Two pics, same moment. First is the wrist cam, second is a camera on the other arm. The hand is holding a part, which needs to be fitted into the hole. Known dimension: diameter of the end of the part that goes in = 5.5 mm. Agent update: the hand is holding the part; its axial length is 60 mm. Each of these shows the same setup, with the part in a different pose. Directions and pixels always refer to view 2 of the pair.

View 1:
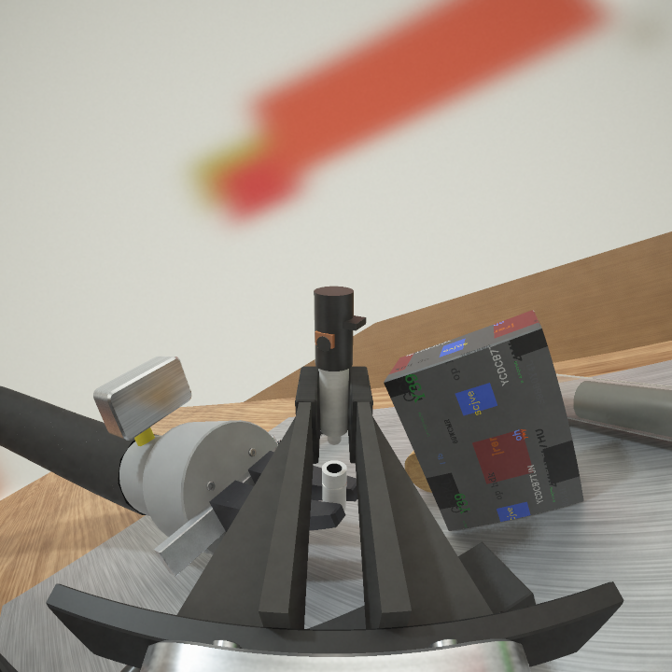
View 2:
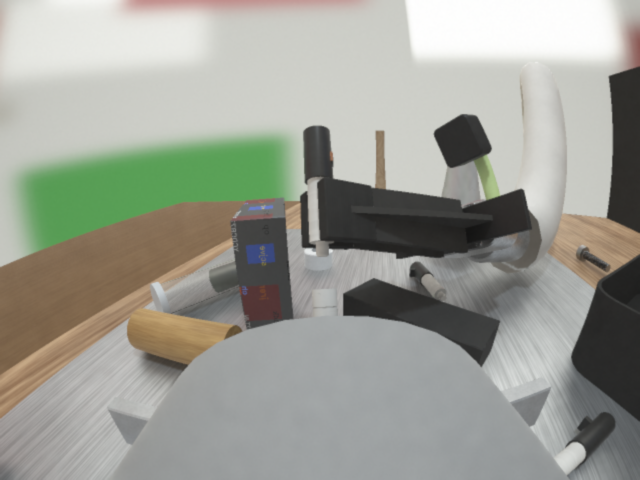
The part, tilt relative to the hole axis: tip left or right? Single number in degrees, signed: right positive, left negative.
0
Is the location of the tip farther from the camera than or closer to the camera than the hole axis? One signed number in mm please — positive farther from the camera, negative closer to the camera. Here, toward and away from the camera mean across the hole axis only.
0.0
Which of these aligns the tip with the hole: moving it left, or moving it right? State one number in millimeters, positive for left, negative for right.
0.0
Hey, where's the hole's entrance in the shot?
(324, 289)

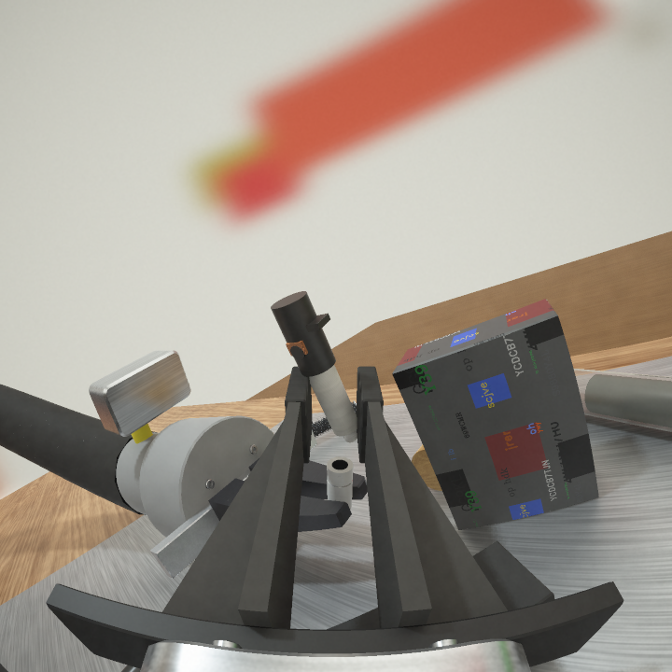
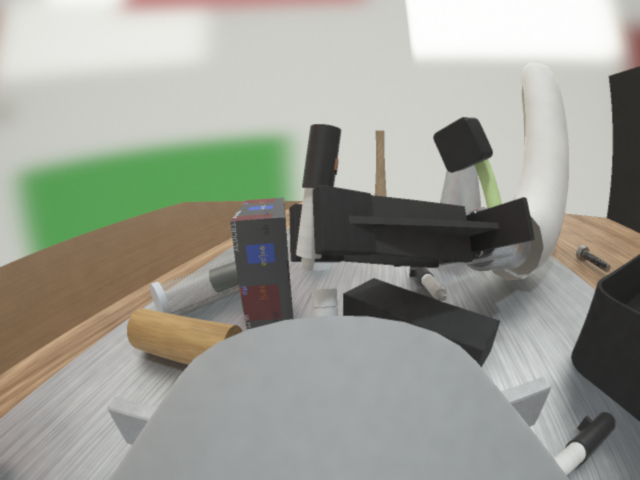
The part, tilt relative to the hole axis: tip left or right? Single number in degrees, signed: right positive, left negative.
-10
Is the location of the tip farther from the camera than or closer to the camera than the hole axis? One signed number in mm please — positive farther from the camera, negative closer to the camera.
1.7
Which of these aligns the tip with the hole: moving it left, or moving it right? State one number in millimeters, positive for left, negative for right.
-7.0
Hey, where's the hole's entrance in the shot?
(324, 289)

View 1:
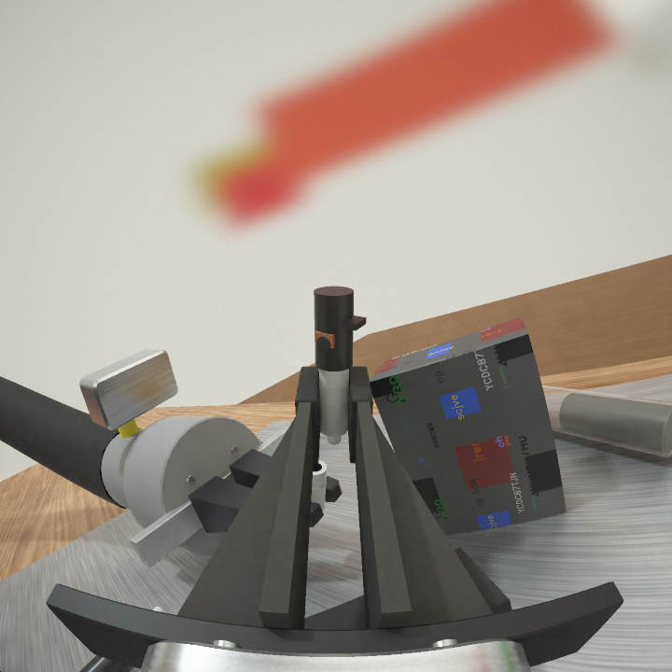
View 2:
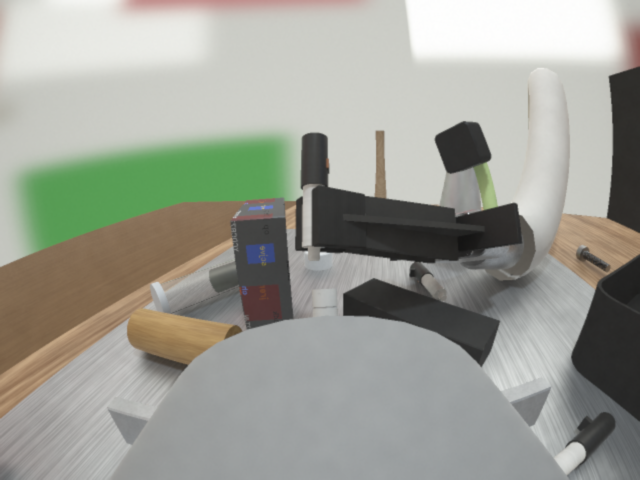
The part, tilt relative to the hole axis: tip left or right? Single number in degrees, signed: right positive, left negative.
-3
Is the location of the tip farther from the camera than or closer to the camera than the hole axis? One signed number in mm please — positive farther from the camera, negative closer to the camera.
6.4
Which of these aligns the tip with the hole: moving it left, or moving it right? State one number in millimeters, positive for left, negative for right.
-3.9
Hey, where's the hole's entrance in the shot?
(324, 289)

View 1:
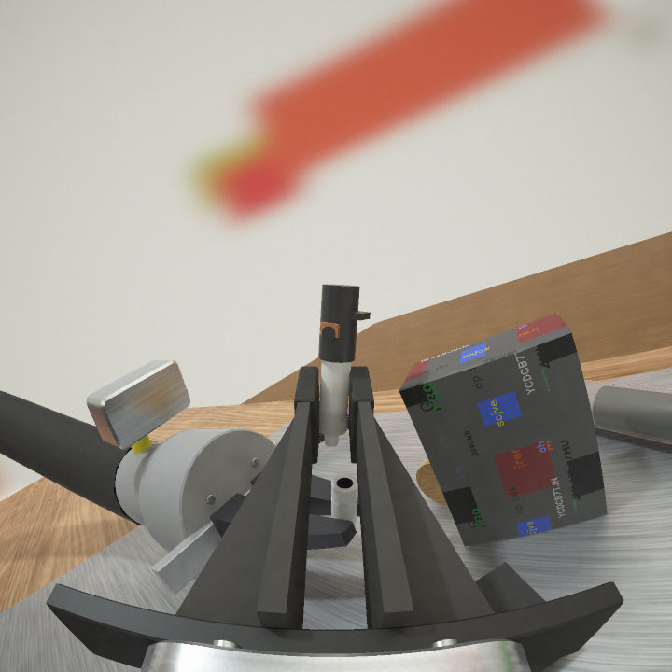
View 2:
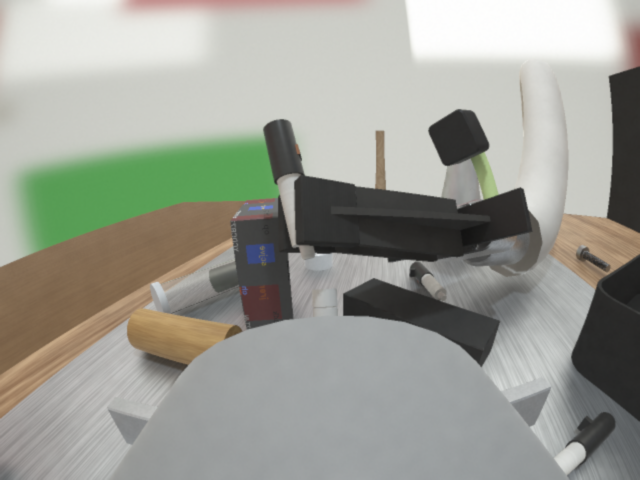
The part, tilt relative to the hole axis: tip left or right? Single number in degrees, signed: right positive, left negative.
12
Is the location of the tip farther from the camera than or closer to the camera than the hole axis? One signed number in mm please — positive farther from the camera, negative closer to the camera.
-8.7
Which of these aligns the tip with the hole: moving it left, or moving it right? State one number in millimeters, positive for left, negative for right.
-5.6
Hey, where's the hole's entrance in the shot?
(324, 289)

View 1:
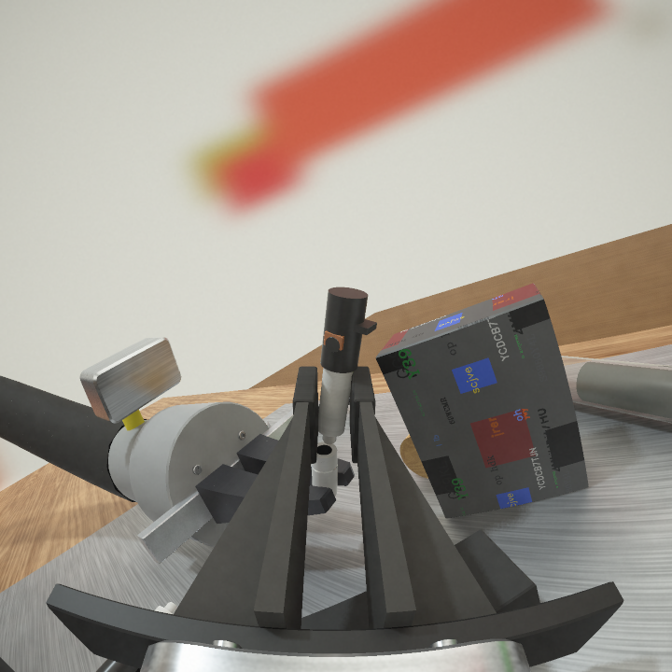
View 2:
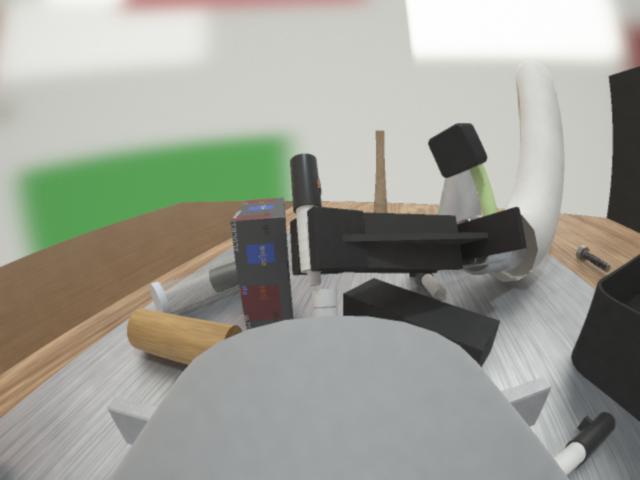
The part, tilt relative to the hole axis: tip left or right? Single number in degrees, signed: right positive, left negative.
3
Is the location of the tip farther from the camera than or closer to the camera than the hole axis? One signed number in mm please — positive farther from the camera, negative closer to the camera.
0.2
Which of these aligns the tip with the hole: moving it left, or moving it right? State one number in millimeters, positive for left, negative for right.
-3.8
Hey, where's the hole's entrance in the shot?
(324, 289)
